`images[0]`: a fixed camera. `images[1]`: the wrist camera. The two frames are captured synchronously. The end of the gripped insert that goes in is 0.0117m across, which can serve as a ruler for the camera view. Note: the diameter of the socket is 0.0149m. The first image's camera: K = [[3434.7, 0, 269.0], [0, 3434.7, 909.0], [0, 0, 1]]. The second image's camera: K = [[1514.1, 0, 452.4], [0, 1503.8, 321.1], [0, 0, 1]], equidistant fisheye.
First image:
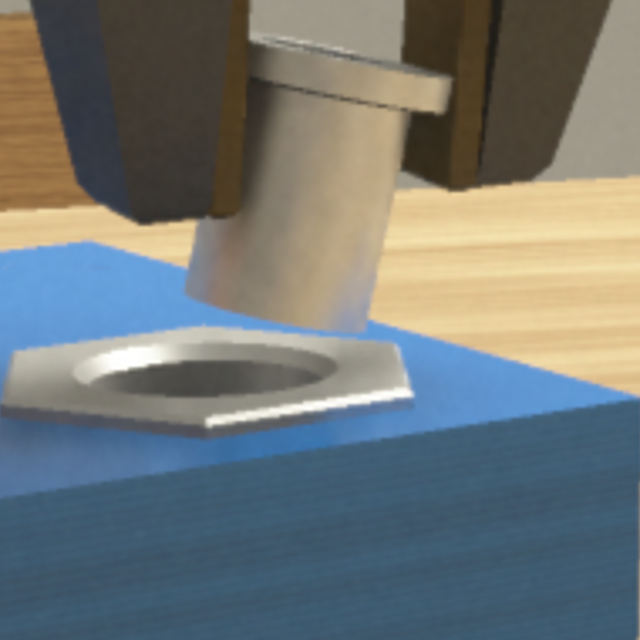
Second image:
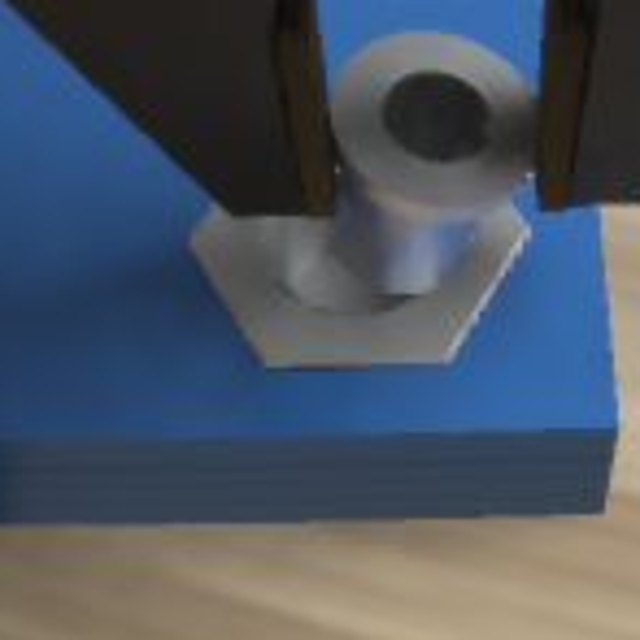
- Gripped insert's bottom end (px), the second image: (398, 231)
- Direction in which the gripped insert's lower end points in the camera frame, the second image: [-0.21, 0.47, 0.86]
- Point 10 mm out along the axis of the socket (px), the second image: (349, 159)
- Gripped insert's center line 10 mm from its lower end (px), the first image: (307, 151)
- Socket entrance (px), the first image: (205, 368)
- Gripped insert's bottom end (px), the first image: (274, 310)
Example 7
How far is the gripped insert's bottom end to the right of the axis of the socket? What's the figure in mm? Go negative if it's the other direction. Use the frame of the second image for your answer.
+3.3
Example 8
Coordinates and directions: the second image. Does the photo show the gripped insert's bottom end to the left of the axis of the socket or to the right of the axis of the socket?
Right
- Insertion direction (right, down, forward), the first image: [0.02, 0.94, 0.35]
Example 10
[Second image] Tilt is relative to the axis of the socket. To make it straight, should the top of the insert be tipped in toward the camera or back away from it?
It should be tipped 4.4 degrees back away from the camera.
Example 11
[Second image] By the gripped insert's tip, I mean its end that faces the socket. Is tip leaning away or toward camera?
away
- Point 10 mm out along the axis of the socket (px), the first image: (201, 209)
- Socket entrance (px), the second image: (357, 232)
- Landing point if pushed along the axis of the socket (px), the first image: (275, 369)
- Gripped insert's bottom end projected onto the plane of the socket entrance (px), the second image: (400, 257)
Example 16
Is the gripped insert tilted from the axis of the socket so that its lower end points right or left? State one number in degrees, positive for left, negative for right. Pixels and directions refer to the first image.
+12.6
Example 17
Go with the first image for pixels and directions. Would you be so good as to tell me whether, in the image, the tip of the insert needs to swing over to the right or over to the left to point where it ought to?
It needs to swing 12.6° over to the right.
